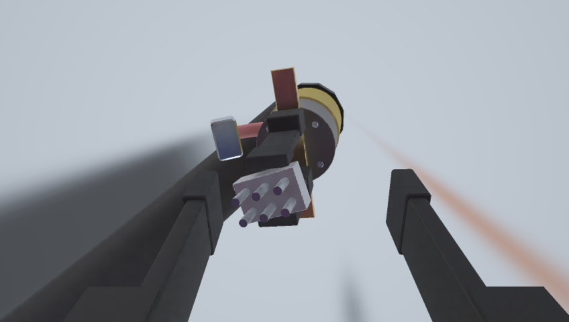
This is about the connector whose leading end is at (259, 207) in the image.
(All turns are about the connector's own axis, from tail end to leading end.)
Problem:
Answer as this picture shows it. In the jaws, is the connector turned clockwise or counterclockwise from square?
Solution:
Counterclockwise

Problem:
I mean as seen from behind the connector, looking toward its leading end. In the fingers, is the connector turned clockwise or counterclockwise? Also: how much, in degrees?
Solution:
12 degrees clockwise

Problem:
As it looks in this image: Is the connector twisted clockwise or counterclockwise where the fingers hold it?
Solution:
Counterclockwise

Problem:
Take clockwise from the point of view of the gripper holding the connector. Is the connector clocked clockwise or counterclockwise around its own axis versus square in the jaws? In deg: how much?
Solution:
12 degrees clockwise
